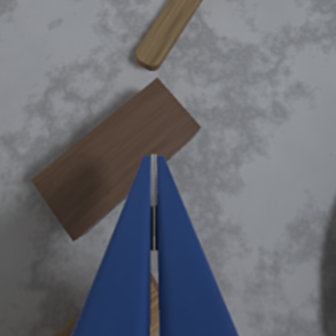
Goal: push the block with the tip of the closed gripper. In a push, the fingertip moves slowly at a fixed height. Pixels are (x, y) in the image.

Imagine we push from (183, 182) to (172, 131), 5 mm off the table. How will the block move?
It slides, and turns counterclockwise by about 20° (seen from above).
